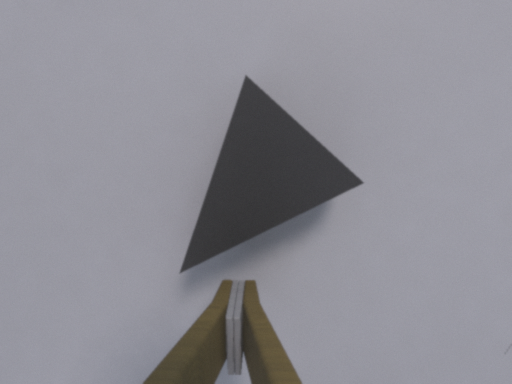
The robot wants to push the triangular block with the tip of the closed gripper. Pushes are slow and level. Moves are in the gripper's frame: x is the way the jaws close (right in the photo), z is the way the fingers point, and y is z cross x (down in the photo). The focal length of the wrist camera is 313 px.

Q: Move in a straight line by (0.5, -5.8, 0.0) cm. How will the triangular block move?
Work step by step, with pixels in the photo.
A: The push goes from (239, 304) to (249, 165).
In the photo, it goes mostly up.
The center of mass is at (261, 175).
The push's line passes left of the center of mass.
Pushing up, left of the center of mass, turns it clockwise.
Answer: It slides, and turns clockwise by about 25° (seen from above).

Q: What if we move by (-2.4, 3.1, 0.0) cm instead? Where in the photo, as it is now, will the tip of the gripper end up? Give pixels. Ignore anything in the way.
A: (186, 367)

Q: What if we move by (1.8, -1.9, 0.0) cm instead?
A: (281, 261)

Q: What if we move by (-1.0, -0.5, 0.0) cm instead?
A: (213, 292)
